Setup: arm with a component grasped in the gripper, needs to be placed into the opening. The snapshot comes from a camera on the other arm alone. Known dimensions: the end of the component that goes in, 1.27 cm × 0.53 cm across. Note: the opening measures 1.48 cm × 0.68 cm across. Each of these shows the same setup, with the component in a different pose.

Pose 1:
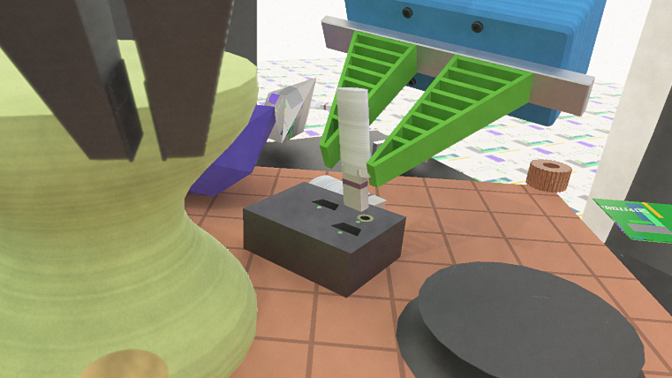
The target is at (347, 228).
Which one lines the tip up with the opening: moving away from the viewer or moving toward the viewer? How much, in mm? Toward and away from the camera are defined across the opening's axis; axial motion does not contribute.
2.0 mm away

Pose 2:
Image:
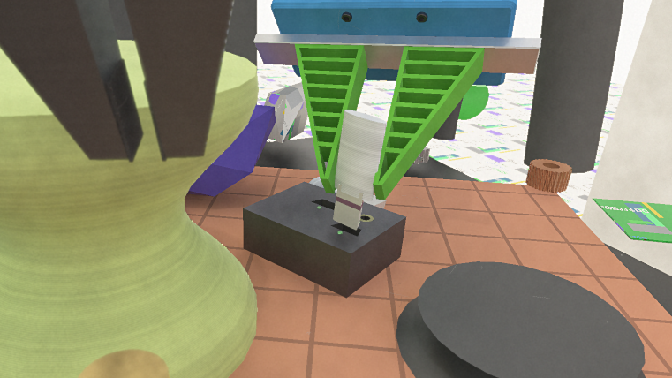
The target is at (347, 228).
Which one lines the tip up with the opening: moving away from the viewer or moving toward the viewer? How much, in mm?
2.3 mm toward

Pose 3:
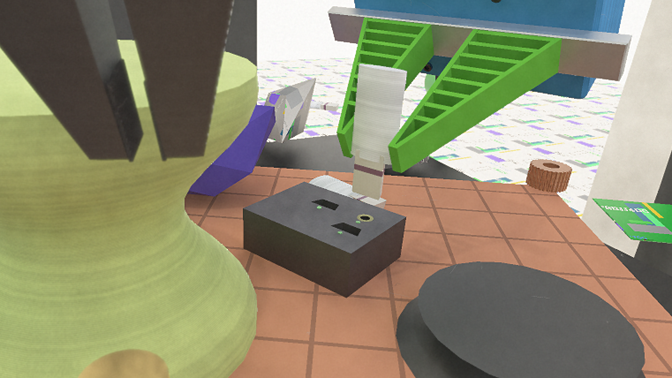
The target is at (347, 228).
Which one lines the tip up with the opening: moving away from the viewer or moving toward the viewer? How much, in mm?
11.3 mm away

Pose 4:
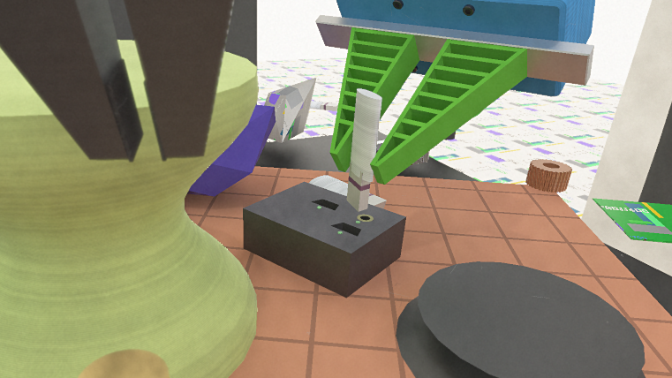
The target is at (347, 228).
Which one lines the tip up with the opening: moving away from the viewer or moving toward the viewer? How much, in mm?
6.0 mm toward

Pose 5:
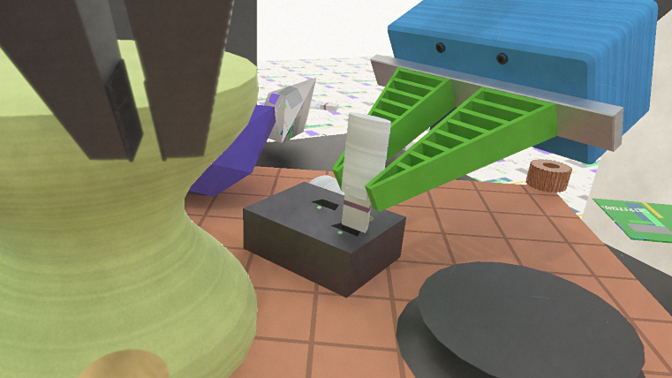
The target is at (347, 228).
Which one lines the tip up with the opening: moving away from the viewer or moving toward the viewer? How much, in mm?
1.3 mm toward
